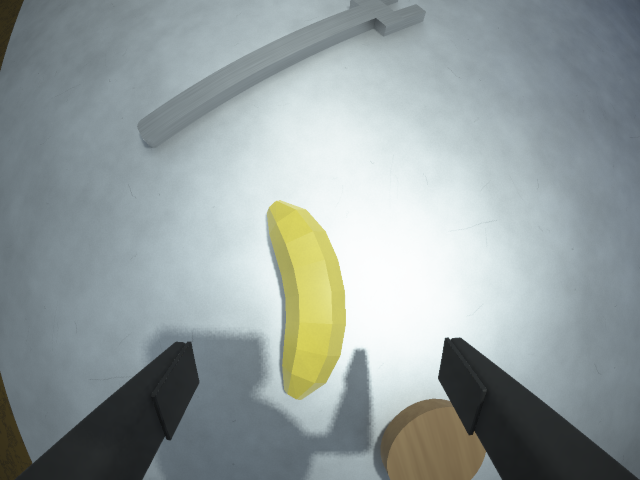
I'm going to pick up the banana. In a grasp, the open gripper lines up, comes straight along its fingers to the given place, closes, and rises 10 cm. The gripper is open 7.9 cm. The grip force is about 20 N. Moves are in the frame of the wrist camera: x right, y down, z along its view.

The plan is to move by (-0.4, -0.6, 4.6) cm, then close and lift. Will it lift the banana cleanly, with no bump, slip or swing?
No.

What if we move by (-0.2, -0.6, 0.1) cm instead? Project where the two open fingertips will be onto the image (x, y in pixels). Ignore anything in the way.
(190, 343) and (435, 340)

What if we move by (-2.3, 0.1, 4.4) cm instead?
(184, 326) and (357, 328)

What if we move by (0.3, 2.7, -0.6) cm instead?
(207, 442) and (446, 436)

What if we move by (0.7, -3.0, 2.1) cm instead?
(229, 264) and (442, 261)

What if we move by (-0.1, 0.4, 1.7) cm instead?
(210, 355) and (422, 352)

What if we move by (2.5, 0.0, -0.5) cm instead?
(270, 373) and (513, 355)

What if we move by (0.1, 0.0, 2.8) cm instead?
(222, 337) and (419, 334)
